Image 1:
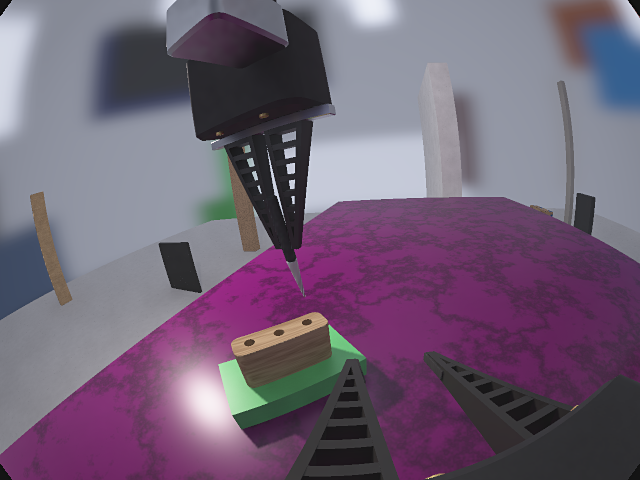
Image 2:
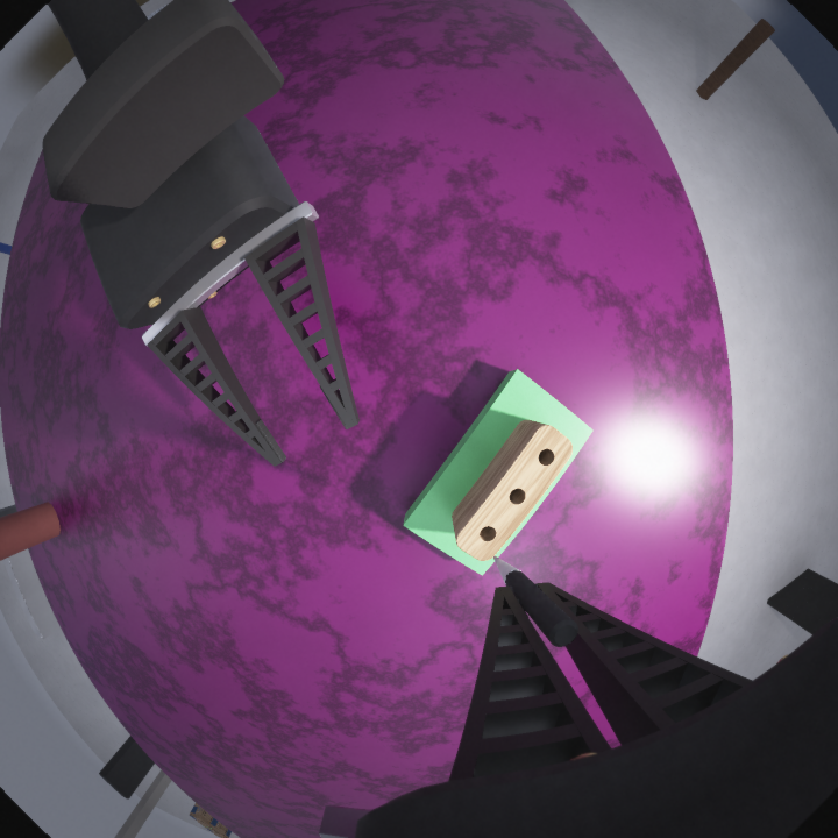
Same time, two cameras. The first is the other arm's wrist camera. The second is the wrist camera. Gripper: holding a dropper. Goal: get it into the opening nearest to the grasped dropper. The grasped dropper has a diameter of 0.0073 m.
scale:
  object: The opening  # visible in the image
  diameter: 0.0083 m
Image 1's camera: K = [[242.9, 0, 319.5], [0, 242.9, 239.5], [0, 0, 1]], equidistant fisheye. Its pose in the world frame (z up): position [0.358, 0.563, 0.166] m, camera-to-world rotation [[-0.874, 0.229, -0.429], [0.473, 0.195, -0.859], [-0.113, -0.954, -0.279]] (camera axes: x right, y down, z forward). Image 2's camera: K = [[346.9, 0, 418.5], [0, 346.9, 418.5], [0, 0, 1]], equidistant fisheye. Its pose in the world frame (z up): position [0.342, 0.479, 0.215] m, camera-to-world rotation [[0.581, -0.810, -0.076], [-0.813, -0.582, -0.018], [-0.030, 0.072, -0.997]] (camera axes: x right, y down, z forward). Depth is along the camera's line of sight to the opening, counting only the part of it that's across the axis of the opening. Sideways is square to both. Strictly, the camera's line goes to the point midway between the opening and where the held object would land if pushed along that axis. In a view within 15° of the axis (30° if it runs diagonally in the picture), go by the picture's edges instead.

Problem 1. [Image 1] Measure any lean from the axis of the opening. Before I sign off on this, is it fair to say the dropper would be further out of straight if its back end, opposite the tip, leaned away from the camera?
No

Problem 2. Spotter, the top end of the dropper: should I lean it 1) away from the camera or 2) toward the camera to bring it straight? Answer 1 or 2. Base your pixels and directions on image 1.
1

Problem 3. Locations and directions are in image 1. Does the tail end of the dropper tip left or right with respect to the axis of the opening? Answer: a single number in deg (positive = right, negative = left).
-8

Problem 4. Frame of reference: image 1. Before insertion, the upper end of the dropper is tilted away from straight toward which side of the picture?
Left

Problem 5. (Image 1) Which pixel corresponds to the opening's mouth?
(307, 322)

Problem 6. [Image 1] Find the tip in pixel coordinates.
(304, 296)

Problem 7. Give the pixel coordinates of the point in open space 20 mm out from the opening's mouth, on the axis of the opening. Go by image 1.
(303, 300)

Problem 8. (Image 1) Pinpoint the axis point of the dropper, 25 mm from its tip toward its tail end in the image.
(295, 269)

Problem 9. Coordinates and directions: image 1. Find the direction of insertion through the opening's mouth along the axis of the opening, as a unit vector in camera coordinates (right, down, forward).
[0.11, 0.95, 0.28]

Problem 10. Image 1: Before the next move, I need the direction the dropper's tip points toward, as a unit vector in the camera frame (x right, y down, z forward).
[0.23, 0.87, 0.44]

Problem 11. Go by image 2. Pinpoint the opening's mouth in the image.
(488, 533)

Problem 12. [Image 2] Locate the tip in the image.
(494, 557)

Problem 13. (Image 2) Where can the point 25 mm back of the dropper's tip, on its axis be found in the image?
(509, 573)

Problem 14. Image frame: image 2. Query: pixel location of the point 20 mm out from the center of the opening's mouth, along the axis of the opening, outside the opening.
(495, 551)

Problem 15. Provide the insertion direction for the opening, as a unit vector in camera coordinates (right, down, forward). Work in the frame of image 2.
[0.03, -0.07, 1.00]

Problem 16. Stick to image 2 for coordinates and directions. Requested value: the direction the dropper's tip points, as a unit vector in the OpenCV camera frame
[0.00, 0.15, 0.99]

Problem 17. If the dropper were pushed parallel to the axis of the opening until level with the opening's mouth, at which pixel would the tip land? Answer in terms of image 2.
(487, 537)

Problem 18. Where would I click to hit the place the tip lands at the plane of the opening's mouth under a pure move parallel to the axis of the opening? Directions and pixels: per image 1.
(308, 320)

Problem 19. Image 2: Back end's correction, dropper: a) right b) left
b

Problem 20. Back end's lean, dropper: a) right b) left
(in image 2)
a
